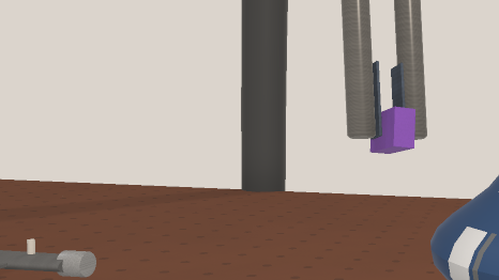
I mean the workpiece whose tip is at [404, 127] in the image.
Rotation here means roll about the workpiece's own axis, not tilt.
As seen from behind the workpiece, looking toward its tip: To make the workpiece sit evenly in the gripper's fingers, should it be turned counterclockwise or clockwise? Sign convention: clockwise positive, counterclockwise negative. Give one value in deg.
4
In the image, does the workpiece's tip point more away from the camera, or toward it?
toward
